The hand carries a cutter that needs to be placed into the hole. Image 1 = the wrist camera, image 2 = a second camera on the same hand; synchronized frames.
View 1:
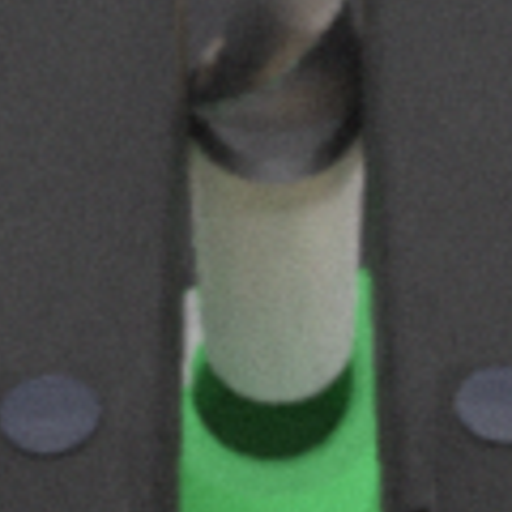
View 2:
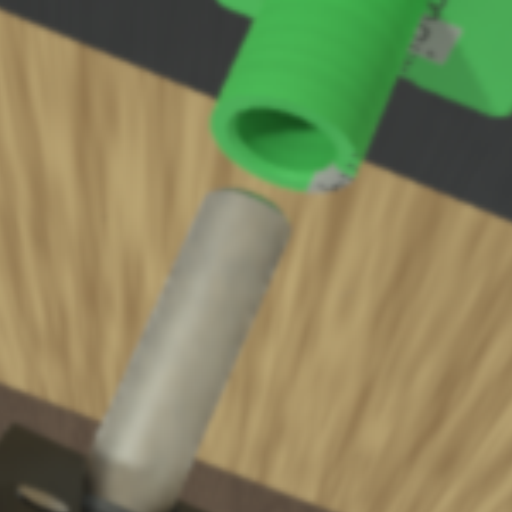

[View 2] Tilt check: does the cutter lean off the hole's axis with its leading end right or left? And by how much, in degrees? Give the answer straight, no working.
0 degrees

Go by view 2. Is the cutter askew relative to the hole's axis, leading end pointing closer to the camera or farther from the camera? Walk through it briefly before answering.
If it were straight, the cutter would be seen about 62° from end-on
It's seen about 67° from end-on
Its tail end leans 67 - 62 = 5° farther from the camera, so its leading end points closer to the camera
Answer: closer

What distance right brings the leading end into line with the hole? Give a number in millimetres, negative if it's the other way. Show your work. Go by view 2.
Leading end at (250, 208), hole at (282, 145)
Gap along the axis ≈ 8.9 mm
Pushed straight in, it lands at (277, 147)
Its miss has a component of 4.5 px left
Scale that way ≈ 8.37 px/mm
Offset = 4.5 / 8.37 = 0.5 mm
Answer: 0.5

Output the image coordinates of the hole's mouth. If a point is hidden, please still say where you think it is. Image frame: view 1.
(271, 377)

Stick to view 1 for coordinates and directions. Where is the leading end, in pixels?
(278, 335)

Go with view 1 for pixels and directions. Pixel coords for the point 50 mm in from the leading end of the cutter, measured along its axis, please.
(274, 26)

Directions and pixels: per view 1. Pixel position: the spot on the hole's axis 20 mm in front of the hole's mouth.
(272, 304)

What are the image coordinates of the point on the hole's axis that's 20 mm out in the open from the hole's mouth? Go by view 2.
(221, 285)

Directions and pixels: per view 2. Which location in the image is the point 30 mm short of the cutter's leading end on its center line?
(150, 434)

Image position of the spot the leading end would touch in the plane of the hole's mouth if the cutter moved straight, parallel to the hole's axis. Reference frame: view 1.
(277, 367)

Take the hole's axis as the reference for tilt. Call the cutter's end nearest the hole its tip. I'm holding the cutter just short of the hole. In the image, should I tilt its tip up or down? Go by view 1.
Up

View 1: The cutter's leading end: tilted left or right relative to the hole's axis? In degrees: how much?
right, 1 degree
